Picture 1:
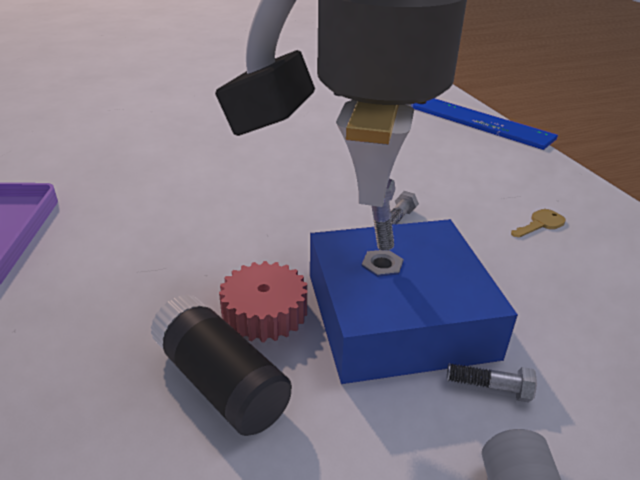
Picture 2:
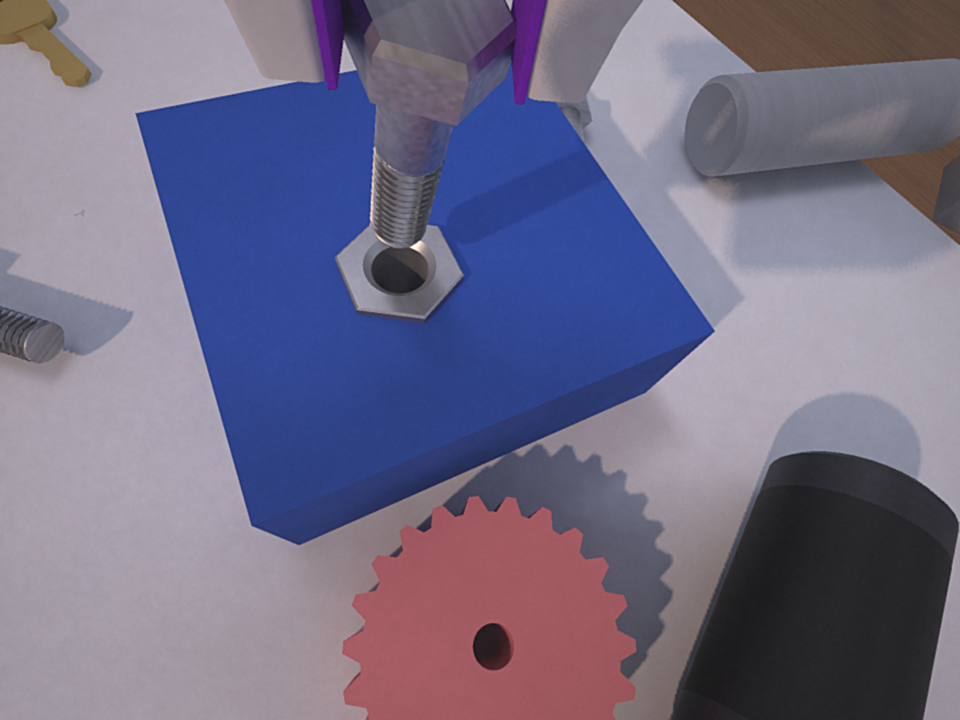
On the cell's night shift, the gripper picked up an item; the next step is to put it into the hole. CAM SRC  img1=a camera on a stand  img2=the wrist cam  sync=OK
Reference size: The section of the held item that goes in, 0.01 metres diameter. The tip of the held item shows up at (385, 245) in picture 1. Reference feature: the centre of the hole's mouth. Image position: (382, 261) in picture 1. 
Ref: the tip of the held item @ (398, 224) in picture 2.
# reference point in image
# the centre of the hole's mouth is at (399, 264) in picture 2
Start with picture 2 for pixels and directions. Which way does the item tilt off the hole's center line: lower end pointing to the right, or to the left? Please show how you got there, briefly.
Lower end at (398, 224)
30 mm back along its center line: (418, 98)
If it were straight, that would be at (389, 62)
The difference has a component of 26.2 px to the right
At about 8.37 px/mm, that's 26.2 / 8.37 = 3.1 mm
Its top leans asin(3.1 / 30) = 6° that way, so its lower end points to the left
=> left

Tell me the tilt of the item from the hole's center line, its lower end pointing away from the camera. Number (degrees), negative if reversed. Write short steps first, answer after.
Lower end at (398, 224)
30 mm back along its center line: (418, 98)
If it were straight, that would be at (389, 62)
The difference has a component of 30.7 px nearer to the camera
At about 5.7 px/mm, that's 30.7 / 5.7 = 5.4 mm
Its top leans asin(5.4 / 30) = 10° that way, so its lower end points further from the camera
=> 10
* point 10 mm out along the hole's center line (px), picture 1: (384, 247)
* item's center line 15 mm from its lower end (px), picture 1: (383, 225)
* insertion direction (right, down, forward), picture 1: [-0.02, 0.81, 0.58]
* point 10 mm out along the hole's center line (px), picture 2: (398, 231)
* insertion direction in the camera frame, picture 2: [-0.11, 0.42, 0.90]
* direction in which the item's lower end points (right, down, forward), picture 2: [-0.23, 0.25, 0.94]
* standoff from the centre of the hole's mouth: 11.1 mm
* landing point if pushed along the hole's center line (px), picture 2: (400, 261)
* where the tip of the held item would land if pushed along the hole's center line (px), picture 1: (384, 261)

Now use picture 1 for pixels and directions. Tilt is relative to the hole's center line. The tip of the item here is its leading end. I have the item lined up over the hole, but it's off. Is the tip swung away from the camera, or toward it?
Away from the camera.

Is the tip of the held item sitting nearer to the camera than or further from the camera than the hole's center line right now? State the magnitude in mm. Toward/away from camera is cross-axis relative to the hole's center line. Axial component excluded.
0.1 mm nearer
